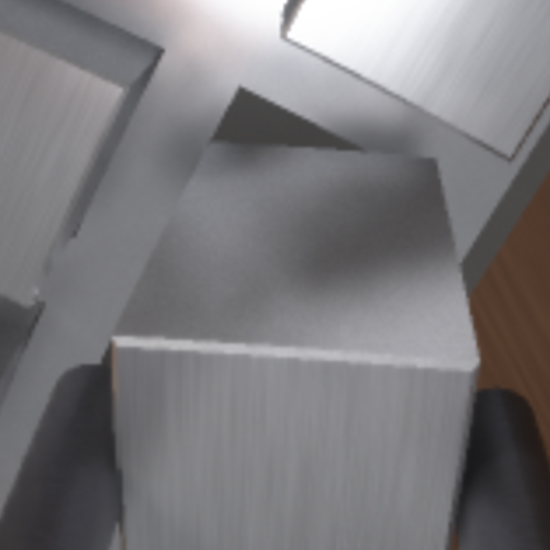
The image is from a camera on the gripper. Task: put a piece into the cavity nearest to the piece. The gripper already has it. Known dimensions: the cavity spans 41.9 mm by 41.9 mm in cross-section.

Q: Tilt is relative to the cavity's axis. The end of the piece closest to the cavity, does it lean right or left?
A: It leans right.
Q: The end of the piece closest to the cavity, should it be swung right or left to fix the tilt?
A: It should be swung left.
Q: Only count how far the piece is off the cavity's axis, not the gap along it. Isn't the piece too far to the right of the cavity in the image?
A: Yes
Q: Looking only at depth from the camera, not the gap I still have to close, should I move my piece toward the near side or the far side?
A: Toward the near side.
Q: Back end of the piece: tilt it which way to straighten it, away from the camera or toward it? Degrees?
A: Toward the camera, 2°
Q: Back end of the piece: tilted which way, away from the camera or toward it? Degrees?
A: Away from the camera, 2°
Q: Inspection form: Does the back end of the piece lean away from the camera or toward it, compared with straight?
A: The back end leans 2° away from the camera.
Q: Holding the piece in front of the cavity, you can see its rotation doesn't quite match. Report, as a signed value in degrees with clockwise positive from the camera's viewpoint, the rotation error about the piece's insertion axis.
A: -25 degrees
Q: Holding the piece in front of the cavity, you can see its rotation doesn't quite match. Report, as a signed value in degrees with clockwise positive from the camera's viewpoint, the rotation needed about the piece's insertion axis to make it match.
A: +25 degrees
